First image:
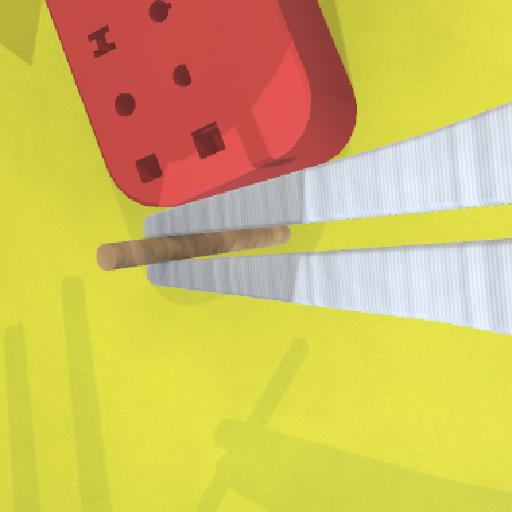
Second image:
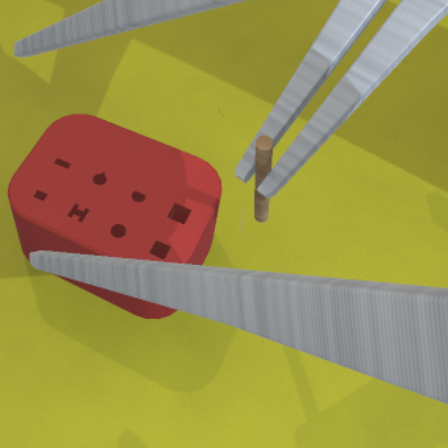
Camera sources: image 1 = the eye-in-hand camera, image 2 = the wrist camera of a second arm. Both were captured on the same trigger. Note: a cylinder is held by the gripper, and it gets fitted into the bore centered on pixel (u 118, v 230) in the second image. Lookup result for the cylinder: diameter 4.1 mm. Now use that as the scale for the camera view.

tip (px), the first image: [281, 233]
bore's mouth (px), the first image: [124, 104]
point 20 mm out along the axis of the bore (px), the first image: [73, 97]
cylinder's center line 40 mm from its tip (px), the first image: [144, 252]
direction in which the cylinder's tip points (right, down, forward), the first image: [0.57, -0.05, 0.82]
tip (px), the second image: [261, 216]
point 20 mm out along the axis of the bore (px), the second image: [117, 195]
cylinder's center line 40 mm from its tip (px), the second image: [263, 158]
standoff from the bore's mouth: 3.5 mm
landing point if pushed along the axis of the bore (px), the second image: [259, 221]
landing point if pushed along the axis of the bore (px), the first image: [287, 232]
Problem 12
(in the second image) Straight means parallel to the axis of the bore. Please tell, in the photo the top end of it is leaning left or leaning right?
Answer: left
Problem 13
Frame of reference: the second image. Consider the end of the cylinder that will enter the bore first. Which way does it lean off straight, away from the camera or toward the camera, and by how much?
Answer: Away from the camera, 11°
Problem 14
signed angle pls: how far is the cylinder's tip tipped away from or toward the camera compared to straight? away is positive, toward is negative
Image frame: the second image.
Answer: +11°
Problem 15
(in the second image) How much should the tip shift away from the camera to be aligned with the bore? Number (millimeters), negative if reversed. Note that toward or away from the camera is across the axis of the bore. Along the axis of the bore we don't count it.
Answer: -10.3
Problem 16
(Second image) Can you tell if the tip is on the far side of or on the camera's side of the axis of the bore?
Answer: far side
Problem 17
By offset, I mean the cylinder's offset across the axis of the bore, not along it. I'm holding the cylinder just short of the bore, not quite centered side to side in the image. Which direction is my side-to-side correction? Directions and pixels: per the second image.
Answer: Leftward.
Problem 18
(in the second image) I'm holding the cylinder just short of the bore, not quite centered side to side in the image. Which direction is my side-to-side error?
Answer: Rightward.
